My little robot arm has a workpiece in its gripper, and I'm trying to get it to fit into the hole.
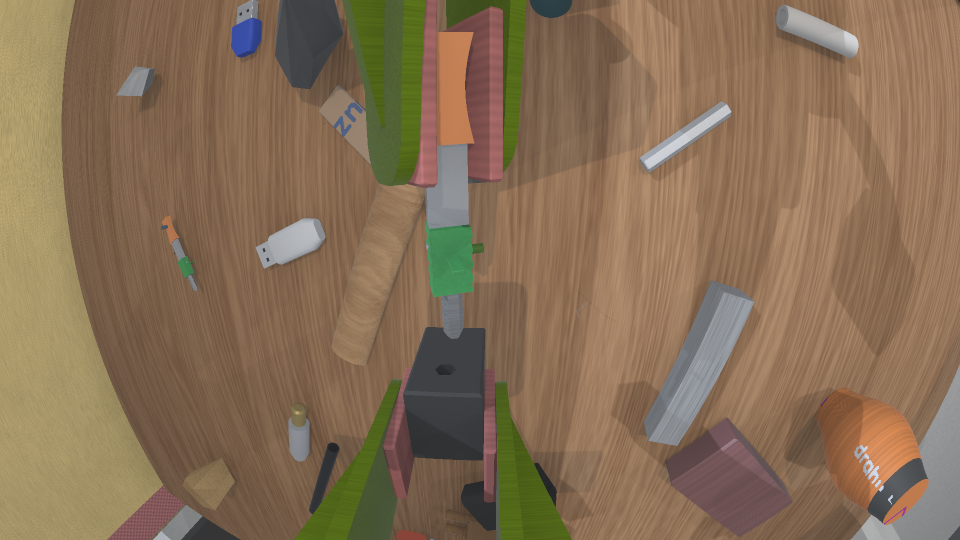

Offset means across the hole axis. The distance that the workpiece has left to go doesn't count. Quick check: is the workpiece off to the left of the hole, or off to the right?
It's off to the right.

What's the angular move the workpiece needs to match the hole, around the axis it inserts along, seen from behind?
17 degrees clockwise

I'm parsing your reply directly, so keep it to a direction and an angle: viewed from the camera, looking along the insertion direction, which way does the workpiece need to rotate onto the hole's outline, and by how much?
clockwise 17°

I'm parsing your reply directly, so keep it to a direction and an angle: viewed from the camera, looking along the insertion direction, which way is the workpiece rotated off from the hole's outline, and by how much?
counterclockwise 17°

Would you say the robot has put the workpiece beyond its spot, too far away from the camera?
No

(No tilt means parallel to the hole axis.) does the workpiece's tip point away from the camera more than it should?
yes
